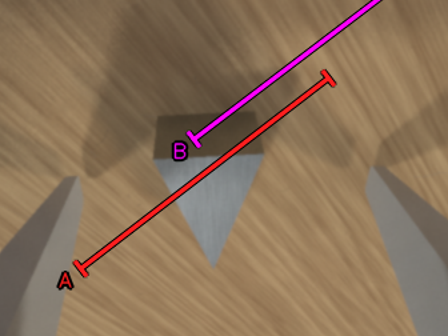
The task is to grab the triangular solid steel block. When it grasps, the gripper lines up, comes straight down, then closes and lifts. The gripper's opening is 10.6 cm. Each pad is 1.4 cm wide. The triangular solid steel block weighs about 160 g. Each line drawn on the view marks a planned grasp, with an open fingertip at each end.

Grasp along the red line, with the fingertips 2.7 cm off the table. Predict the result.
The fingers miss it, and close on air.
